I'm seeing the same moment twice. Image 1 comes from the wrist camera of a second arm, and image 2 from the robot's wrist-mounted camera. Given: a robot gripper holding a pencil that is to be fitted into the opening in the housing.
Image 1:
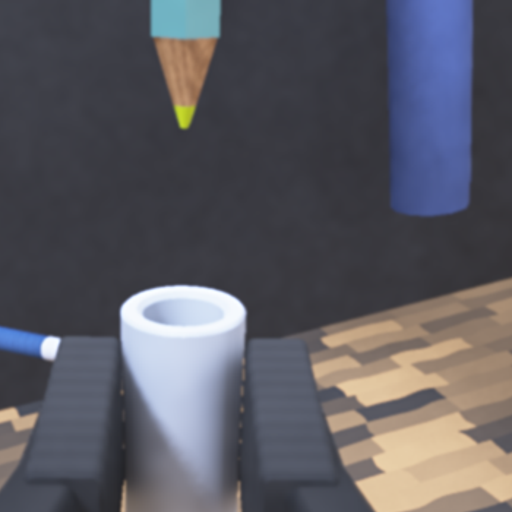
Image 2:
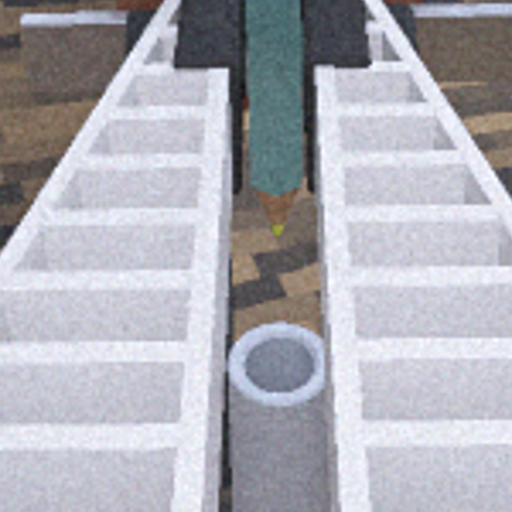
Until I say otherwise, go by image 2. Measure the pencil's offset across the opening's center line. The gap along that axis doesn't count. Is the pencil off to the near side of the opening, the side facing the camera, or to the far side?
far
